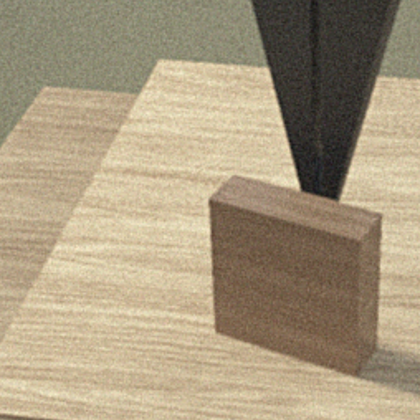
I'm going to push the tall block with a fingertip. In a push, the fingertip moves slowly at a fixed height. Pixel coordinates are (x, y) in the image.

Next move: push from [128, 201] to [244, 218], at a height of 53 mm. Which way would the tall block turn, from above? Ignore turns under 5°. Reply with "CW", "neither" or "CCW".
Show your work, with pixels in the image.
In the image, it goes mostly right.
The center of mass is at [295, 275]. Projected to the push's height, it's at [294, 226].
The push's line passes through the center of mass.
Pushing right, through the center of mass, slides it with almost no turn.
Answer: neither
